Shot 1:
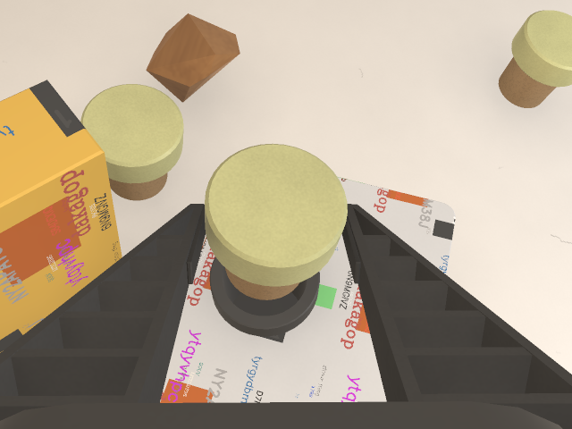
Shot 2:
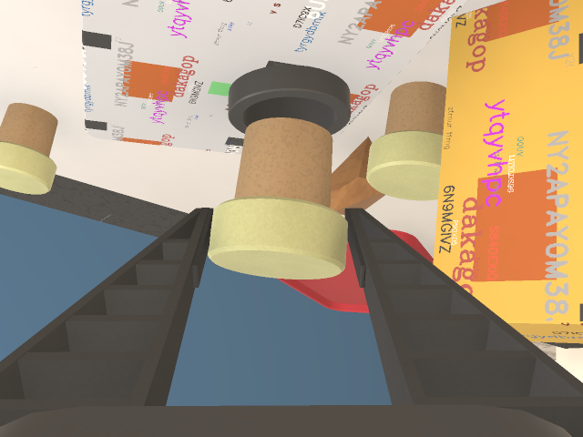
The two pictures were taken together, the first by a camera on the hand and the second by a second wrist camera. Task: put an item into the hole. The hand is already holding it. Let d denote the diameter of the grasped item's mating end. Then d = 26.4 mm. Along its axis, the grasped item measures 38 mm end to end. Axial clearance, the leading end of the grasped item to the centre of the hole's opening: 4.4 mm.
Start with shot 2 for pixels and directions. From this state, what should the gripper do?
Swing the item's tail end 5° right, pivoting on its leading end. Move the item 2.6 mm closer to the camera. Then push it straight in.
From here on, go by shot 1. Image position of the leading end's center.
(265, 262)
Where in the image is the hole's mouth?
(264, 275)
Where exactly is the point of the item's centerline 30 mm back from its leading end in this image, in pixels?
(274, 214)
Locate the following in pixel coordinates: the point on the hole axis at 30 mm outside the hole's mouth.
(263, 230)
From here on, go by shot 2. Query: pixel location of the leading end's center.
(289, 137)
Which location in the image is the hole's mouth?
(289, 118)
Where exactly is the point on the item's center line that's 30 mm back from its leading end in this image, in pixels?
(278, 238)
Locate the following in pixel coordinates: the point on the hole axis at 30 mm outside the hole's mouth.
(289, 220)
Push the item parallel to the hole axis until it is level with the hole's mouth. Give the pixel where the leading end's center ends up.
(288, 122)
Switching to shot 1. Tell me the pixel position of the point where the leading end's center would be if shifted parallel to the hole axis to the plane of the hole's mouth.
(265, 268)
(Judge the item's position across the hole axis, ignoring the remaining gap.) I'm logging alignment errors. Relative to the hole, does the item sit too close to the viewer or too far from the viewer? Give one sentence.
It sits too far from the viewer.
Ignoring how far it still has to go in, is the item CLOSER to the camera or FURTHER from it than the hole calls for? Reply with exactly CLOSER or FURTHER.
FURTHER
